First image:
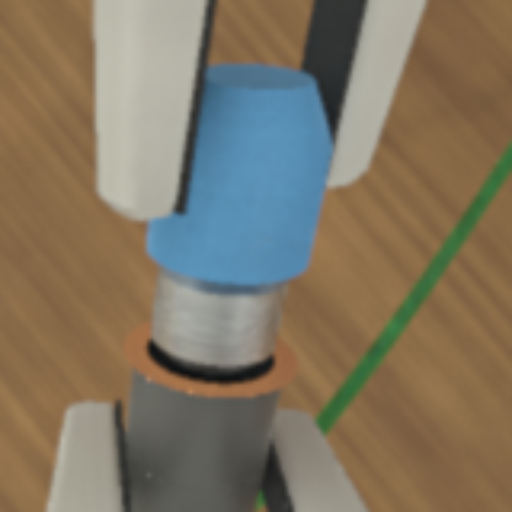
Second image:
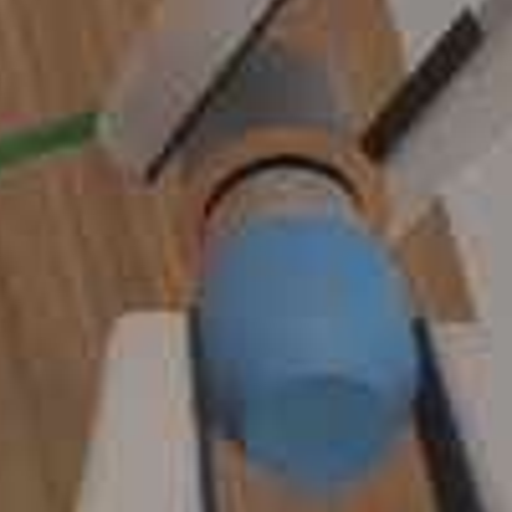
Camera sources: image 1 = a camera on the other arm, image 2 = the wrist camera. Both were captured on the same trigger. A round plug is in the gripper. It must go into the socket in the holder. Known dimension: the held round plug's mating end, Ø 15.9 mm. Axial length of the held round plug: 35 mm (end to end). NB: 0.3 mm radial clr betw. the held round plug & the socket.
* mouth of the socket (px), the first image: [209, 353]
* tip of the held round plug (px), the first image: [210, 352]
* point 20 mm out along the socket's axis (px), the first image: [233, 205]
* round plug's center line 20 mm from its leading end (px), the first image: [234, 204]
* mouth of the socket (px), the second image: [281, 224]
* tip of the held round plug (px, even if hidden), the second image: [281, 224]
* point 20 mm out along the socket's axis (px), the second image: [300, 334]
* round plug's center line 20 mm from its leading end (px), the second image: [300, 334]
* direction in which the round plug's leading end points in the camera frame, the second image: [0.07, -0.60, 0.80]
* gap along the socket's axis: 0.2 mm
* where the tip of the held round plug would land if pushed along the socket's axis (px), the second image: [281, 224]
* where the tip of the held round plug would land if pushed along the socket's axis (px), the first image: [209, 353]

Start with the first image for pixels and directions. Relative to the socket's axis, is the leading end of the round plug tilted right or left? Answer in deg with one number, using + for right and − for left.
0
